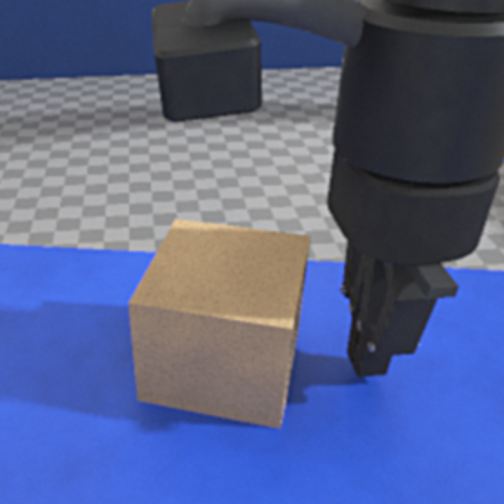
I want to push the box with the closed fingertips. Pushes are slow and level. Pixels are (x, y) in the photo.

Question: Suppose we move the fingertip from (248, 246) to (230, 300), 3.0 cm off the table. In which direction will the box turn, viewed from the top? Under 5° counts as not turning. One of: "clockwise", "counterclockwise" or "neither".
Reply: neither

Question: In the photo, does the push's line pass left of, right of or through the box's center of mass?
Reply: Through it
